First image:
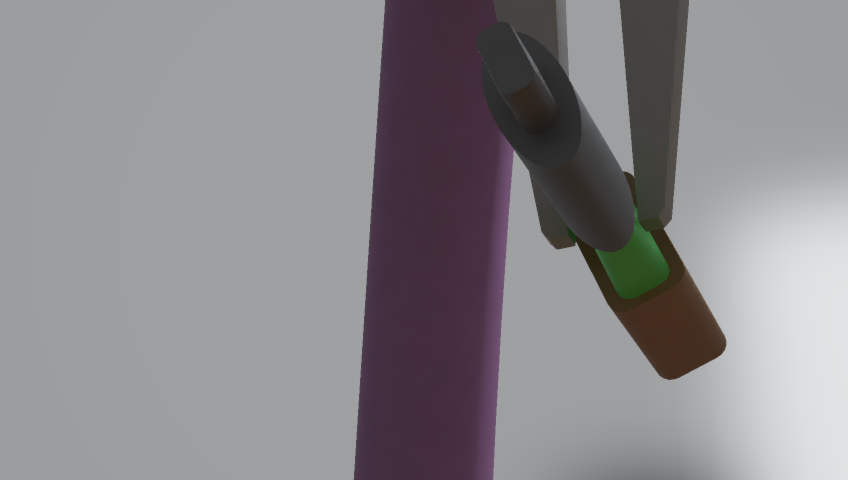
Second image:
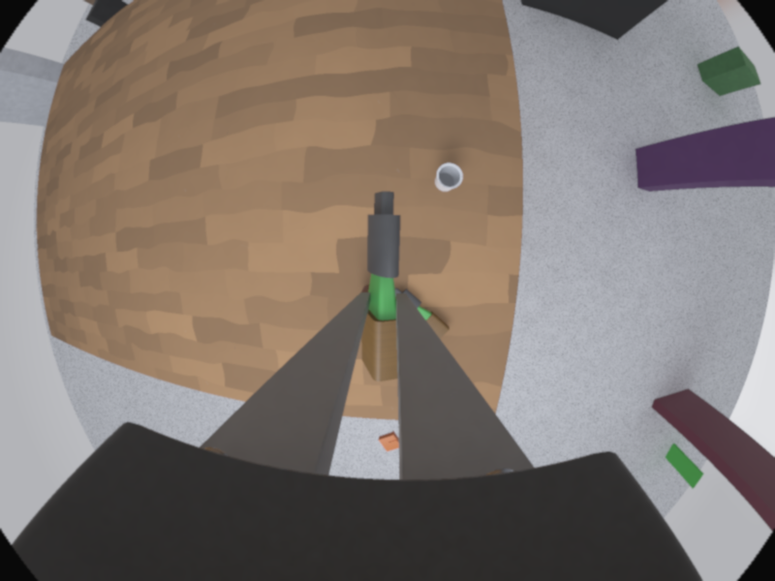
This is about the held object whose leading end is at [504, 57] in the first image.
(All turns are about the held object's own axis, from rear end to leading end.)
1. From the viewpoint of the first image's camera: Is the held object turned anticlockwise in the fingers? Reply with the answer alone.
yes
